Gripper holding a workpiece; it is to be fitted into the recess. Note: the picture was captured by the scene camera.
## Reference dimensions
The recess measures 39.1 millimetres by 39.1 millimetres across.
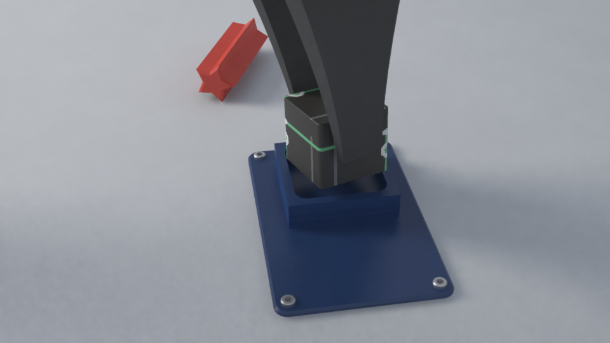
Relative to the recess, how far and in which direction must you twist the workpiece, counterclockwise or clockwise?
Twist it 19° clockwise.
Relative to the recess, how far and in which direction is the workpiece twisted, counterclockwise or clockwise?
It's twisted 19° counterclockwise.
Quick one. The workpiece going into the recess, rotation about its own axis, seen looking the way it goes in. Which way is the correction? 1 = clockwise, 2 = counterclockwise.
1
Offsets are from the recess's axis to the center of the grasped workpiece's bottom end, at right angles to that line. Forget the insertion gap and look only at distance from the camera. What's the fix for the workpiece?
Move it away from the camera.
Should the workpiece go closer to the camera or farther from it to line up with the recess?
Farther
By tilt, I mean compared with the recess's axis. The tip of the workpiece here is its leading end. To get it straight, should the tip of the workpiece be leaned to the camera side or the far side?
Lean it 6° to the far side.
